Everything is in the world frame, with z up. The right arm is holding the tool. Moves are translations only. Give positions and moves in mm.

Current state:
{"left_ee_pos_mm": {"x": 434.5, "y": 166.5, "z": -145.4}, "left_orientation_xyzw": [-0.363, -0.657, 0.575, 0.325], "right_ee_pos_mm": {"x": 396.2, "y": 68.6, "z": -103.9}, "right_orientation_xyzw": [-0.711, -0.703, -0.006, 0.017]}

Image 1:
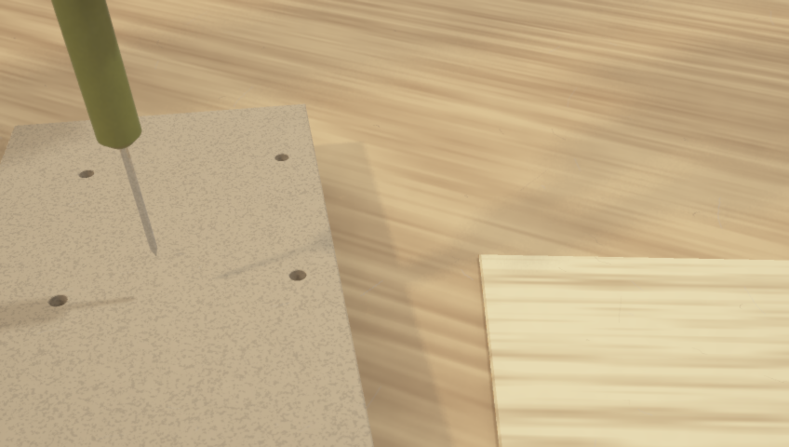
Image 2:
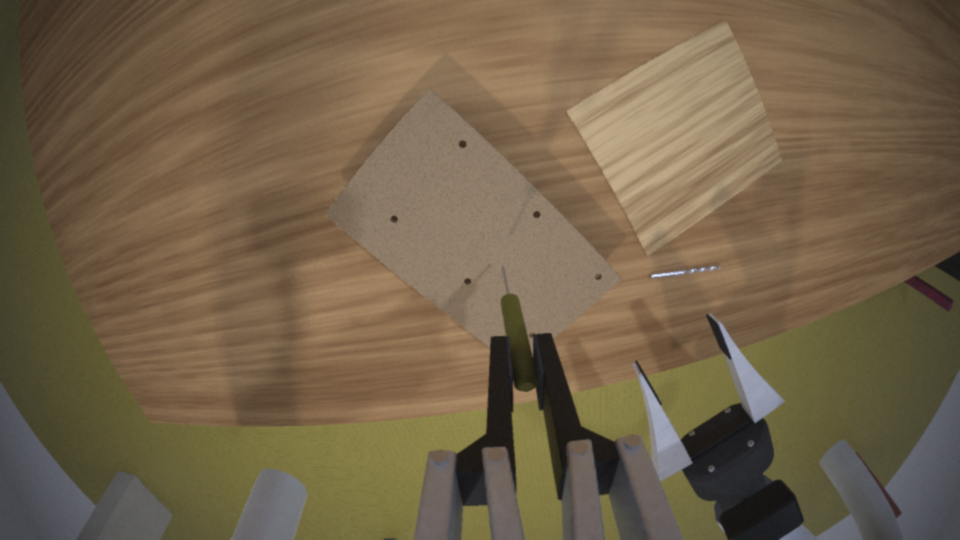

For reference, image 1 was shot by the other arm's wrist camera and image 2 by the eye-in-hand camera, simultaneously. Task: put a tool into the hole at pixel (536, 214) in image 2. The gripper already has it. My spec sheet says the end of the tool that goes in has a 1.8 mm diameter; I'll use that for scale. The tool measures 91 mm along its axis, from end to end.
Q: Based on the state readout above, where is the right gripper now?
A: {"x": 396.2, "y": 68.6, "z": -103.9}
